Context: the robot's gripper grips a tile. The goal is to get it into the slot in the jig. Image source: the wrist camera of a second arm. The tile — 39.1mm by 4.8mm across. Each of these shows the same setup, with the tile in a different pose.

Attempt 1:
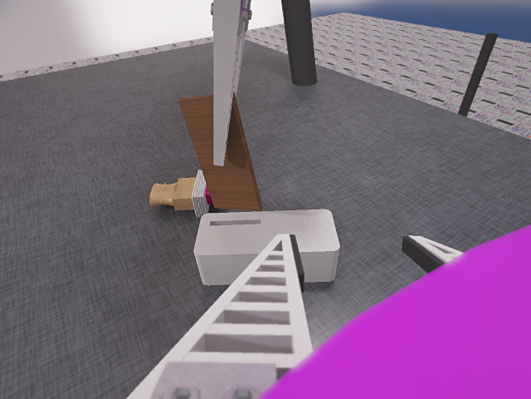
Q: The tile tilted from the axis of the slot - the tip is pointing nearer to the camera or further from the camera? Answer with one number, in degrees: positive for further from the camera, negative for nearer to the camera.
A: -10
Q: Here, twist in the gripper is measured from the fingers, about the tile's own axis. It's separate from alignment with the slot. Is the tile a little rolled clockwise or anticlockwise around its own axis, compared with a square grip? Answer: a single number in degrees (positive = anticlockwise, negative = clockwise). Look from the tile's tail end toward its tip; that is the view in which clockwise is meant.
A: -24
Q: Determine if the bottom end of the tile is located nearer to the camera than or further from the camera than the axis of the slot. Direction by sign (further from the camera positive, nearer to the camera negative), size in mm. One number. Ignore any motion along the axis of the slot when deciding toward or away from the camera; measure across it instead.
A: -1.9
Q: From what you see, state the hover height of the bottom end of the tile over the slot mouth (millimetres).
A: 15.7

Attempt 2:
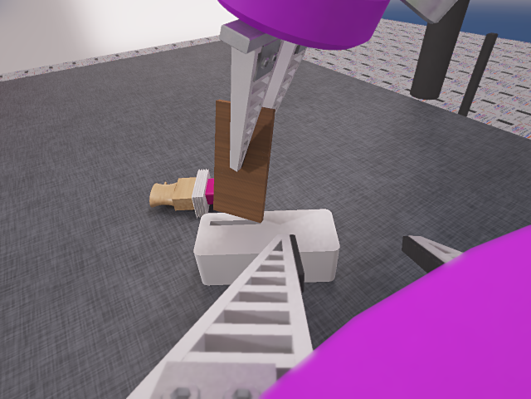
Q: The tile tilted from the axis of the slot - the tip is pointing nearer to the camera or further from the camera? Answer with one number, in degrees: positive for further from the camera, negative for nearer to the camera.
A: -10
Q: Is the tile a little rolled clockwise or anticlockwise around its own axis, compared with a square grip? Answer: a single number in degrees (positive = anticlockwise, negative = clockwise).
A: +7
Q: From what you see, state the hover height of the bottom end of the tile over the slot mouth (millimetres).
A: 7.6

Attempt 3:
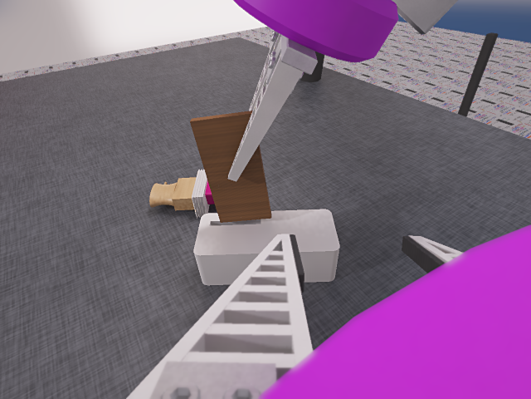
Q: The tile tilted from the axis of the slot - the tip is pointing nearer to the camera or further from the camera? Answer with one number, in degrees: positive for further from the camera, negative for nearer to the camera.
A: -4
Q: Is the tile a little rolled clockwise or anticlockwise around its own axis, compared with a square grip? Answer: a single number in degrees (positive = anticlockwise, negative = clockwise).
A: +1
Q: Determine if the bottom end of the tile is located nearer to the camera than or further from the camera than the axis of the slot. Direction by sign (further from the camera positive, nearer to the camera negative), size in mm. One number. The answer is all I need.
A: -1.8
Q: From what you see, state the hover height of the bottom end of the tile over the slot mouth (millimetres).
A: 4.3

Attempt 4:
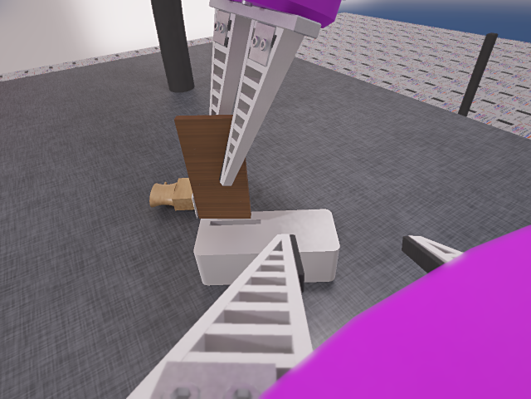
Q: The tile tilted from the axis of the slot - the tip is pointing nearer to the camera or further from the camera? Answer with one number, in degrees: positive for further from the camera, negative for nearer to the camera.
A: +2
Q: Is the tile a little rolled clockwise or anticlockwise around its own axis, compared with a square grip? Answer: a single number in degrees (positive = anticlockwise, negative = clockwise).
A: -32
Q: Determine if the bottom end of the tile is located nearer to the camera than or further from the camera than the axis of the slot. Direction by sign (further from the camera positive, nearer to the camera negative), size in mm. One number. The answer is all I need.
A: +1.5
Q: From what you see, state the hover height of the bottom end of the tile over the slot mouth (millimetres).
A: 6.5

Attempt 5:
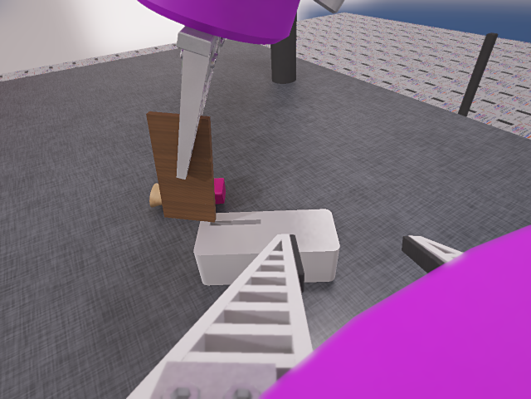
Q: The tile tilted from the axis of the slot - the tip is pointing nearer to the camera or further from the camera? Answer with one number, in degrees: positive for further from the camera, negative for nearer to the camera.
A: -3
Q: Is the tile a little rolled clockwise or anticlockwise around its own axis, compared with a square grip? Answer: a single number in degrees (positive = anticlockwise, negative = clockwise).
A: -7
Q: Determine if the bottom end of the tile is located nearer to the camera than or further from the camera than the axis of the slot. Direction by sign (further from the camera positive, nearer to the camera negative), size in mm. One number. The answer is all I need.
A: +11.2
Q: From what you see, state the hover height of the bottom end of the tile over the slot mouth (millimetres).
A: 4.2

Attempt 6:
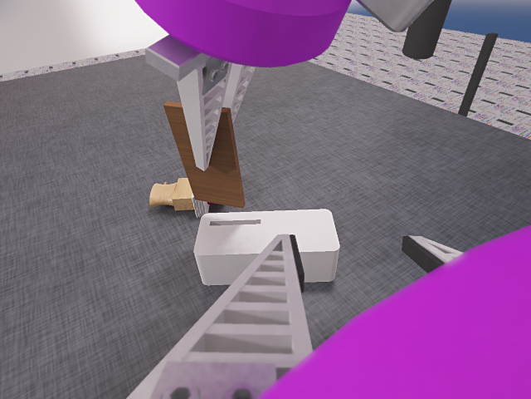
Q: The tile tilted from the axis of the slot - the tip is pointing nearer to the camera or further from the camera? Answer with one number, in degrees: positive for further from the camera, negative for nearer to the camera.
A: +9
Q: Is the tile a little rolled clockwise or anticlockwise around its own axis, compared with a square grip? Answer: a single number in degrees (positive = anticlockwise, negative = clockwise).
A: +11
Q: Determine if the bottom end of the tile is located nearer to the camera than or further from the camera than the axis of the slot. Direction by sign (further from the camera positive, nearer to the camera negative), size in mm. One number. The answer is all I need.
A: +8.9
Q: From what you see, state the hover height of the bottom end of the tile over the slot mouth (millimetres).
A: 15.3

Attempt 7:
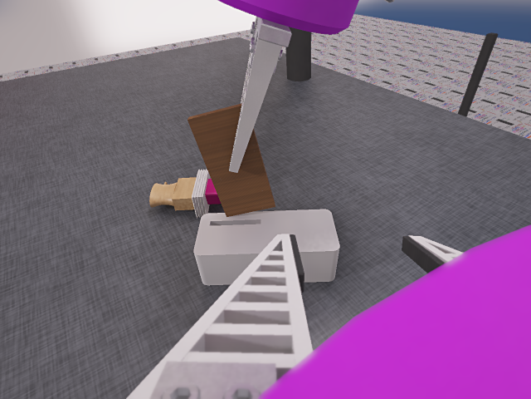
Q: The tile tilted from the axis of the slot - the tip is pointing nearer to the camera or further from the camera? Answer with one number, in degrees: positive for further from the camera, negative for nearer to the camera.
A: -6
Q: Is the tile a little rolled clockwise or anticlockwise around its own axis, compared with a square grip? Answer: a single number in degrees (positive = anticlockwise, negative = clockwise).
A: +1
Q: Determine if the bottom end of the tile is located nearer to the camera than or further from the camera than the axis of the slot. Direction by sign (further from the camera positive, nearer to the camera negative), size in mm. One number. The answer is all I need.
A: +7.1
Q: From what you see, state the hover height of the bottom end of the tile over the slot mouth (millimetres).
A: 4.2

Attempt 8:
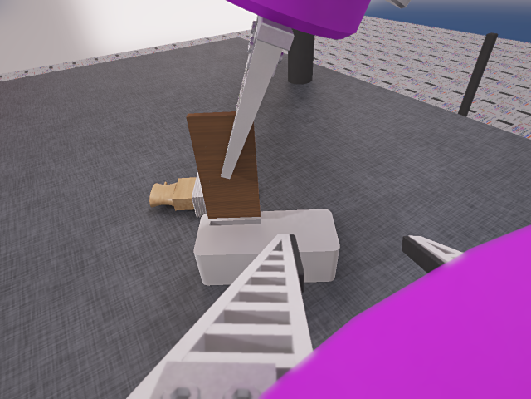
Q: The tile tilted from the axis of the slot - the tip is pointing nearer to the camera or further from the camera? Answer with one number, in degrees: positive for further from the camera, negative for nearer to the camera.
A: 0
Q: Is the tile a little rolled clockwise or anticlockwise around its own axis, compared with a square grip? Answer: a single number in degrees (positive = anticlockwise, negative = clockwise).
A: 0
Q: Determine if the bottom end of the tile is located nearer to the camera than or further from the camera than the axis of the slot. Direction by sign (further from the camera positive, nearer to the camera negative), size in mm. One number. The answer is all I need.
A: 0.0
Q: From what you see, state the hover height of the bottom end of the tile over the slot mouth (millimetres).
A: 7.1
